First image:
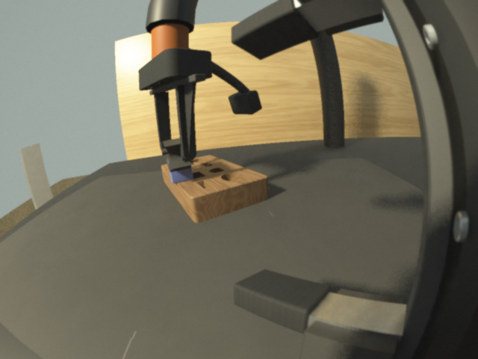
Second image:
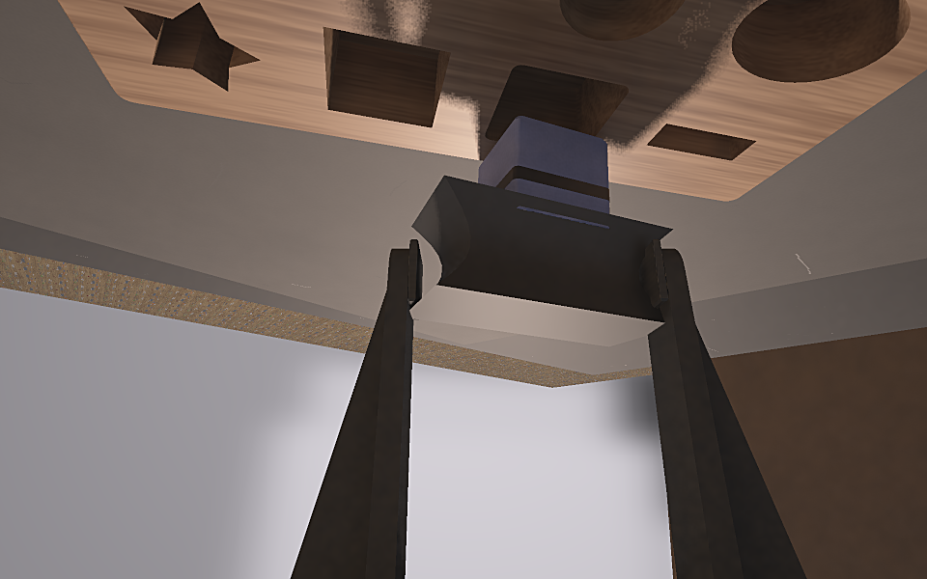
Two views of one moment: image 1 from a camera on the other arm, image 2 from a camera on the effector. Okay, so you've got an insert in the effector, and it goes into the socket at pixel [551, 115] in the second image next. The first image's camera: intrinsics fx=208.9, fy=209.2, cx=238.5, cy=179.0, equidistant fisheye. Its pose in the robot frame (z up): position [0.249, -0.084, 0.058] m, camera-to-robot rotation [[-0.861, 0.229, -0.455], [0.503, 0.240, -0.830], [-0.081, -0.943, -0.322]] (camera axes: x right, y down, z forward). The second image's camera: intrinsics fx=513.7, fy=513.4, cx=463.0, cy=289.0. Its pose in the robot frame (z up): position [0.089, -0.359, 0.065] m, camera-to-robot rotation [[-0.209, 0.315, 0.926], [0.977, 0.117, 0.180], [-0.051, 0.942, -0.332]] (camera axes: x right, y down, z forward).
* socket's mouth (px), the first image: (192, 175)
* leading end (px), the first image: (181, 178)
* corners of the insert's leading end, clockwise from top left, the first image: (171, 178), (189, 174), (193, 179), (173, 183)
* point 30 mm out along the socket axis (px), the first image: (189, 151)
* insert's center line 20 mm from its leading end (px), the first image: (178, 162)
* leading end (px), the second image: (539, 153)
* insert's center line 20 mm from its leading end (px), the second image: (538, 222)
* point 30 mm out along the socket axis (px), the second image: (552, 231)
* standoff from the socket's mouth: 0 mm
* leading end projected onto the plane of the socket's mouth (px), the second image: (539, 151)
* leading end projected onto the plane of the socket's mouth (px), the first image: (181, 179)
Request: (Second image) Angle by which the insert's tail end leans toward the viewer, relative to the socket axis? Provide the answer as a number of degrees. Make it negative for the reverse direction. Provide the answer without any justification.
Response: -1
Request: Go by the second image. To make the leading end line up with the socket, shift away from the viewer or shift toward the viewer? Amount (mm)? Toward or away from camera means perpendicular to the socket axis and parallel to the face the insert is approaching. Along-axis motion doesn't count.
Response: toward, 14 mm
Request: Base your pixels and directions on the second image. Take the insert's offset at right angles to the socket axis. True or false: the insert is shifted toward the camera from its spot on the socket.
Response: False
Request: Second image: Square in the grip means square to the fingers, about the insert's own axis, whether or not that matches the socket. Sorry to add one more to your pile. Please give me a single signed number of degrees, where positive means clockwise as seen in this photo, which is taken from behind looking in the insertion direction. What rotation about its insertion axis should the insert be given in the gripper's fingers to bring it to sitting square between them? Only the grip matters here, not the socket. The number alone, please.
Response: -20
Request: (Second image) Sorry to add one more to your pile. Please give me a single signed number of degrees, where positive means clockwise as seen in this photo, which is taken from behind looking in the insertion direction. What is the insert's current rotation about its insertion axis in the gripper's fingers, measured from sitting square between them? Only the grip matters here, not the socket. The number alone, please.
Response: 20
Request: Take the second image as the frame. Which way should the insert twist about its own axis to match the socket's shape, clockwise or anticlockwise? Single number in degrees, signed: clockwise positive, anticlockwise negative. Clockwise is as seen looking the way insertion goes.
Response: -8
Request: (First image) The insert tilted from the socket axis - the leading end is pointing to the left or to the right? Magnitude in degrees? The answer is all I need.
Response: right, 1°
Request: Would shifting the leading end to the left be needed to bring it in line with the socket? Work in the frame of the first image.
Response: no
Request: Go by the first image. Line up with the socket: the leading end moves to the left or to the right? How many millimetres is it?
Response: right, 13 mm
